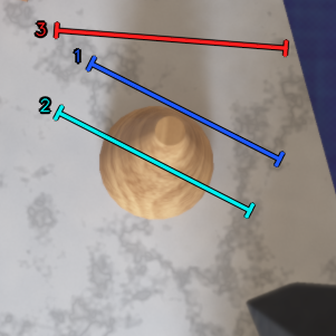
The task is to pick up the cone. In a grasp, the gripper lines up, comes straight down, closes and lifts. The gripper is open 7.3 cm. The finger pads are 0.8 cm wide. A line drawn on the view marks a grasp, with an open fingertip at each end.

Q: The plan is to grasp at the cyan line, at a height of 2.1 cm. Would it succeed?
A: Yes.
